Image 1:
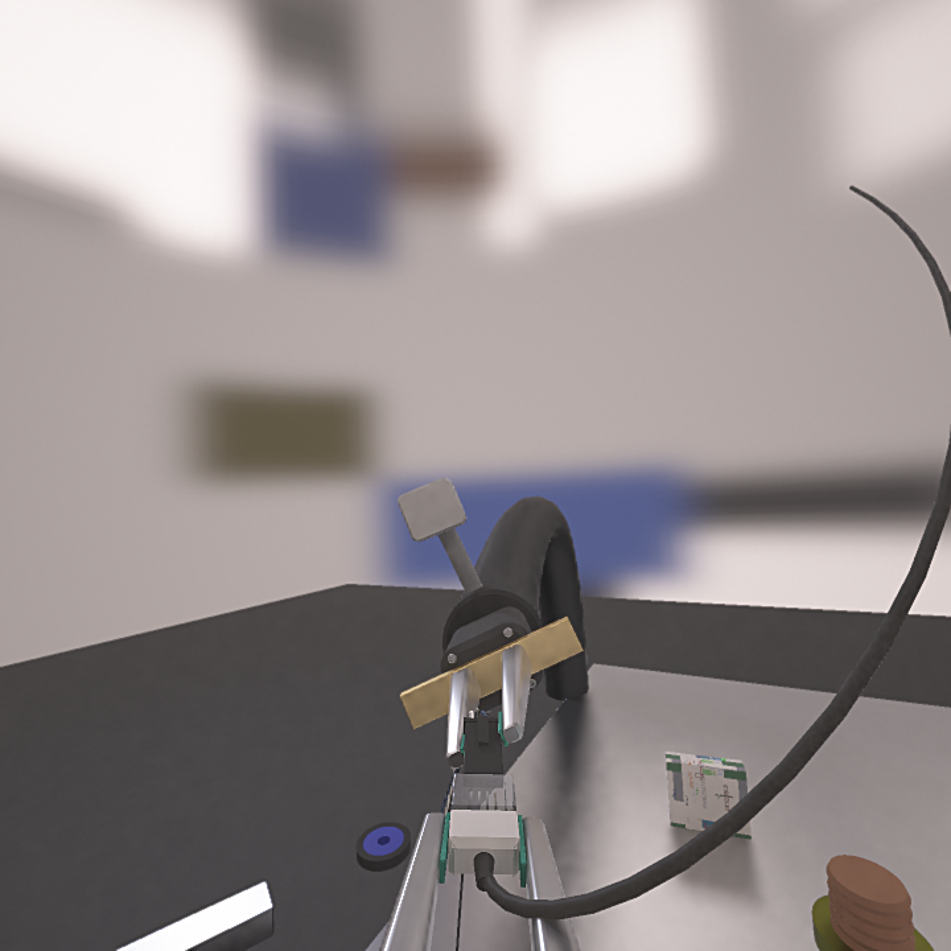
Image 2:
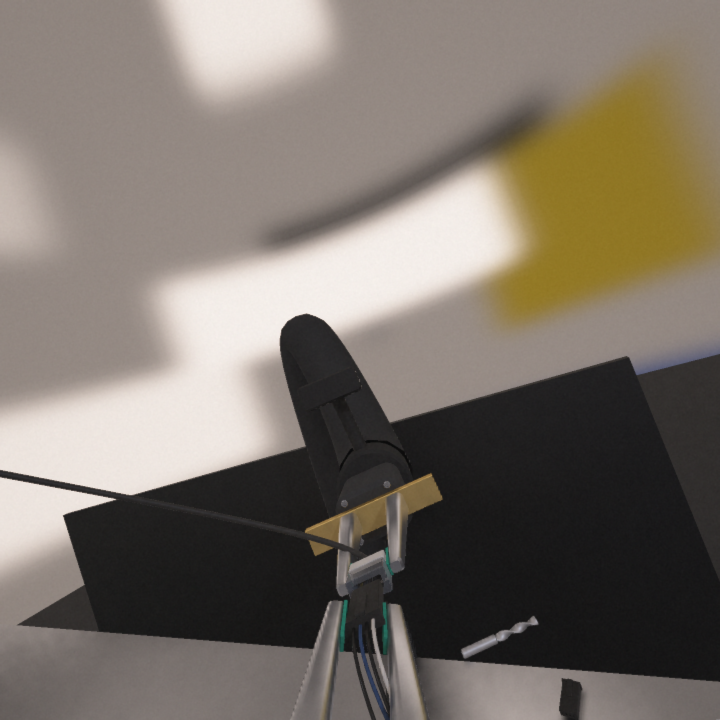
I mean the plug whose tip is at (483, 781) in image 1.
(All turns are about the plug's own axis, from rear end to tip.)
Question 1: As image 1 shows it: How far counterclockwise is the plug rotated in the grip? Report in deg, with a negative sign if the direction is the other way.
-26

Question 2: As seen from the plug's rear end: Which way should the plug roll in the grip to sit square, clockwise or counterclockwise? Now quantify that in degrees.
Clockwise, 26°

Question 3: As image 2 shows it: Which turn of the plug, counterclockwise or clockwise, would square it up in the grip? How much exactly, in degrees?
Clockwise, 26°
